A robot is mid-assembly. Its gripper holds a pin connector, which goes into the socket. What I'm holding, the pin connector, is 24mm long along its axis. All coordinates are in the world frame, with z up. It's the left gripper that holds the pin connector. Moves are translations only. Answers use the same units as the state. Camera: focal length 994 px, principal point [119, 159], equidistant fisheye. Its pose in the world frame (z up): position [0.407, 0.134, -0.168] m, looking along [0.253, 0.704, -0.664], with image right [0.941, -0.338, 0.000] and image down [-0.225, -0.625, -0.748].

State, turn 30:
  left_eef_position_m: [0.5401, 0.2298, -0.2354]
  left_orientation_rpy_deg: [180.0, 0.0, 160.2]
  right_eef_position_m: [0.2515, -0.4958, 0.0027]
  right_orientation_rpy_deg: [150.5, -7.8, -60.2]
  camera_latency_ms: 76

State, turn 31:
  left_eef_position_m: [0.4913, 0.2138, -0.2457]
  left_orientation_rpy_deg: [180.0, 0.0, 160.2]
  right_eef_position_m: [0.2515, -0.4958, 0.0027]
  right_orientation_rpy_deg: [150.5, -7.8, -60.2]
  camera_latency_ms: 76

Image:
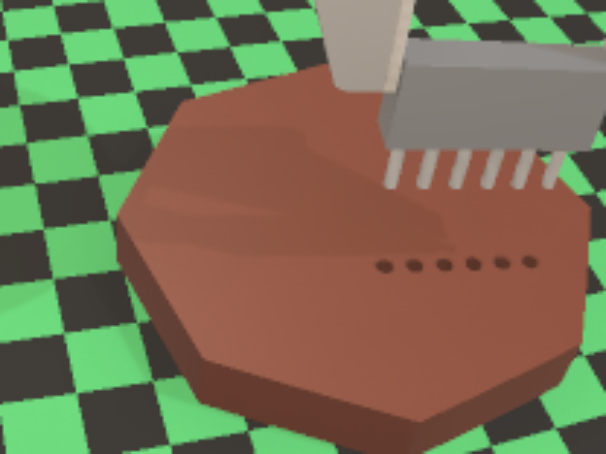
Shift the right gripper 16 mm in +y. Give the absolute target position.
[0.2515, -0.4798, 0.0027]
